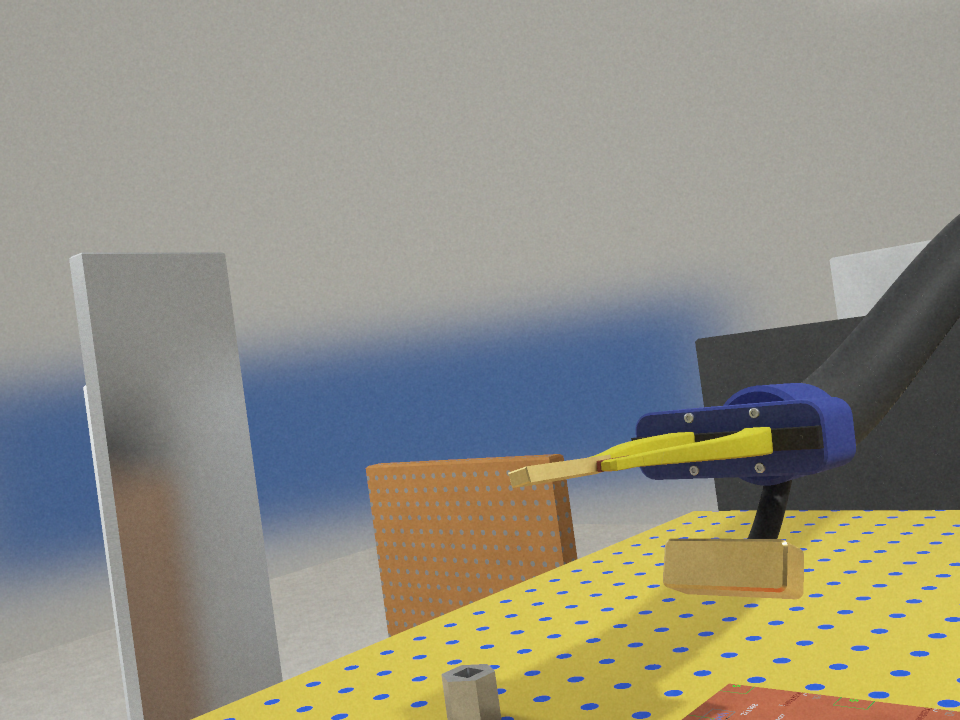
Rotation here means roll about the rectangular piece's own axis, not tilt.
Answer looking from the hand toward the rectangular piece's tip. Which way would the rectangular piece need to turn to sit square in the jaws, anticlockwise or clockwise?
anticlockwise
